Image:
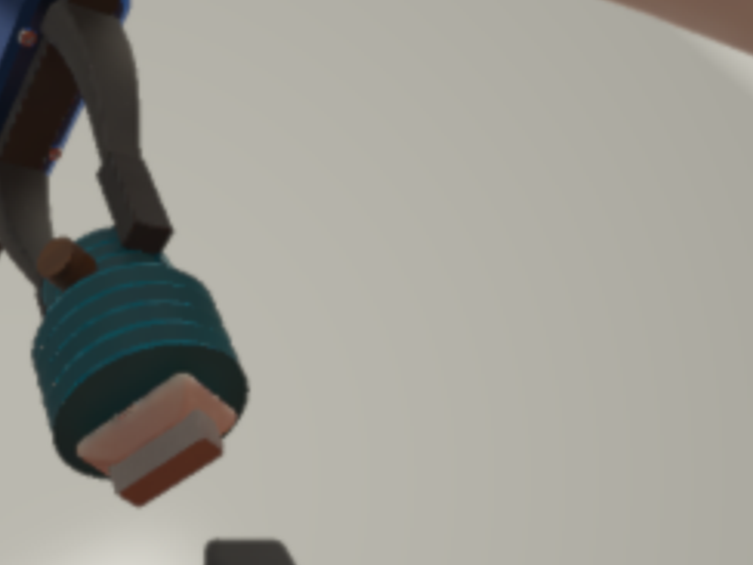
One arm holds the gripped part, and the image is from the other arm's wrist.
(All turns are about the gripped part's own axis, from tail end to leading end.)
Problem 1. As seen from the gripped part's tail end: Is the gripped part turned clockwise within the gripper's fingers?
No
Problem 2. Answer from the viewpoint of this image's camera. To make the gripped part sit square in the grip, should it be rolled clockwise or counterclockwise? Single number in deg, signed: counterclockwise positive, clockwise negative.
26.6
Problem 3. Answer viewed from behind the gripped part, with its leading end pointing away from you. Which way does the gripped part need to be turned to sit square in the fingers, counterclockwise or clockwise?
Clockwise
